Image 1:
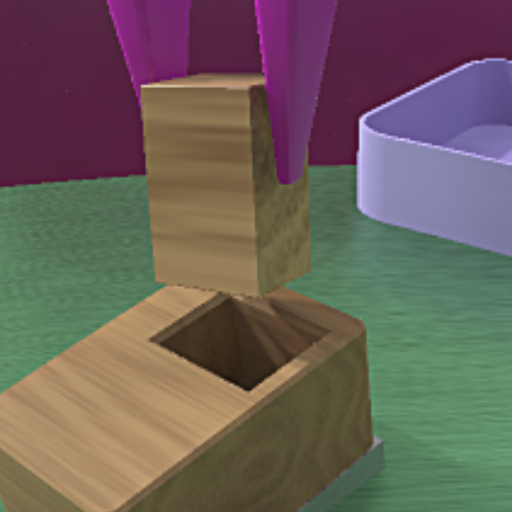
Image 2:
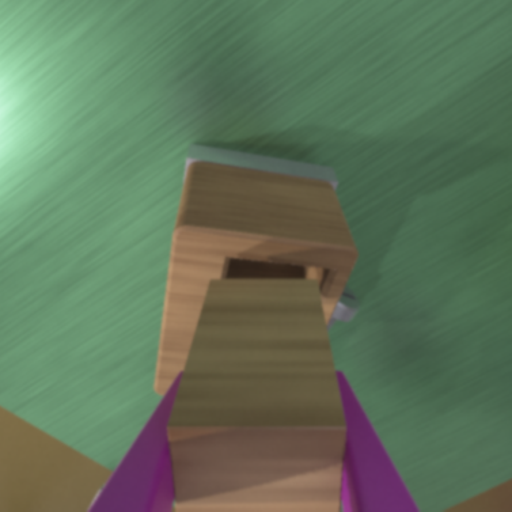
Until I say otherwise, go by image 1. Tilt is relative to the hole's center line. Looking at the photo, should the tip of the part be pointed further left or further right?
It should be pointed further right.
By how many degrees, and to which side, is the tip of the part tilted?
6° to the left
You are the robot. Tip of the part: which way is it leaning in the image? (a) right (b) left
b
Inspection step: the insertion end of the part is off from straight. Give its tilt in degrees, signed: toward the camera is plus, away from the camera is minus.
15°
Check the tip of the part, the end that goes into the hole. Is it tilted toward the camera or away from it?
Toward the camera
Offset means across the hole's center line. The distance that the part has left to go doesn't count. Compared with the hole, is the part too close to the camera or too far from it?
Too far
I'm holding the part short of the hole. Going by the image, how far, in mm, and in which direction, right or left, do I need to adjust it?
1.5 mm, left
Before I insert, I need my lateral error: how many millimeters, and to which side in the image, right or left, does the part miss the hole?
1.5 mm, right
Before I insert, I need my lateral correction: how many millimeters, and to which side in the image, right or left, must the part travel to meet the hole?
1.5 mm, left
